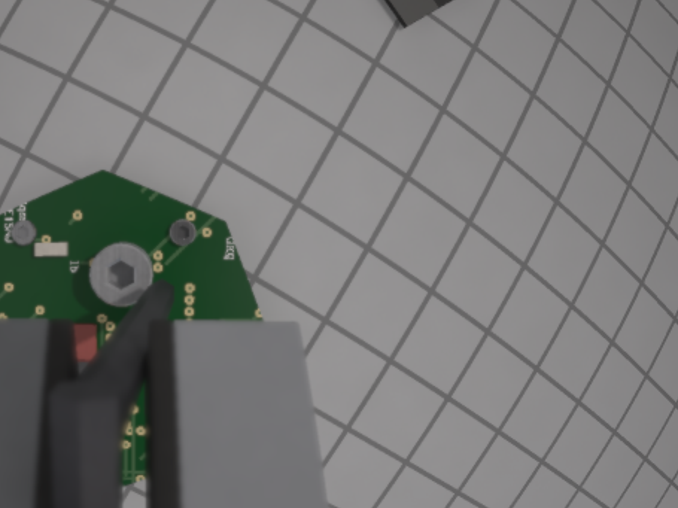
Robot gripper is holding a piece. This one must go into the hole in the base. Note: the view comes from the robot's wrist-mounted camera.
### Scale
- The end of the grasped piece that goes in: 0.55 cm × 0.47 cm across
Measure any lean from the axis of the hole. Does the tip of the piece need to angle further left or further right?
Further left
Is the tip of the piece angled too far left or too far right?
Too far right
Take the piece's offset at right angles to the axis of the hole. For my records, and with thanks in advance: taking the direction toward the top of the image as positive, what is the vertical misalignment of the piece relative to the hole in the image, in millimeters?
-2.6 mm
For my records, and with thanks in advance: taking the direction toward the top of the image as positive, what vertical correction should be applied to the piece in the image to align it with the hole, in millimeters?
+2.6 mm
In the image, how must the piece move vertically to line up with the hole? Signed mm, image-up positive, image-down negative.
+2.6 mm
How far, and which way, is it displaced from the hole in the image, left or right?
8.1 mm right
